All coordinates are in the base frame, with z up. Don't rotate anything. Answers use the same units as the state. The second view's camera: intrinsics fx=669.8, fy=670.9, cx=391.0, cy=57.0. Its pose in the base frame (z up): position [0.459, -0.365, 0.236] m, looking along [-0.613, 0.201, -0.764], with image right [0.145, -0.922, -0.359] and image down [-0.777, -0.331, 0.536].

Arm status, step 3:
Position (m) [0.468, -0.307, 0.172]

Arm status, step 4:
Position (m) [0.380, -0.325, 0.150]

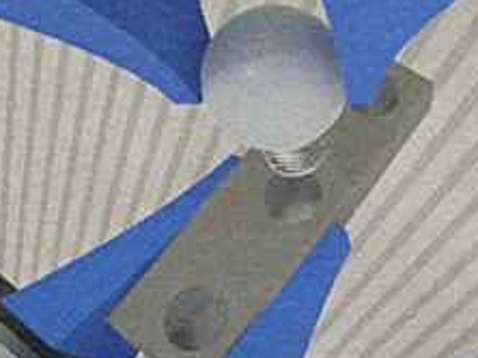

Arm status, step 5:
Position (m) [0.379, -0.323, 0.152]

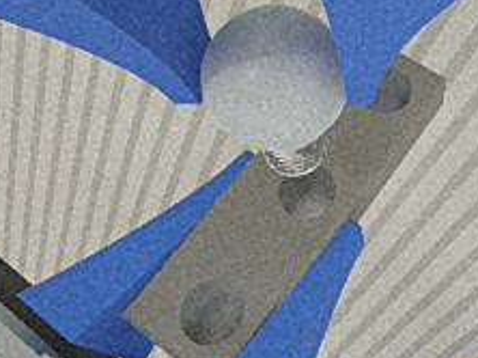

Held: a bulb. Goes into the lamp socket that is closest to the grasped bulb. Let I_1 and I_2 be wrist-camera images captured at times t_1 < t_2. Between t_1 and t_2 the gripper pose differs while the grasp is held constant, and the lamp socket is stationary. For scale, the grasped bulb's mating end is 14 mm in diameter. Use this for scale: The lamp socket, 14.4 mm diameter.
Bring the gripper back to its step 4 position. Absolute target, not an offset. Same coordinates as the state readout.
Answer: [0.380, -0.325, 0.150]
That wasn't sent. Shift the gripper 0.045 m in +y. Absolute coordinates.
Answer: [0.379, -0.278, 0.152]
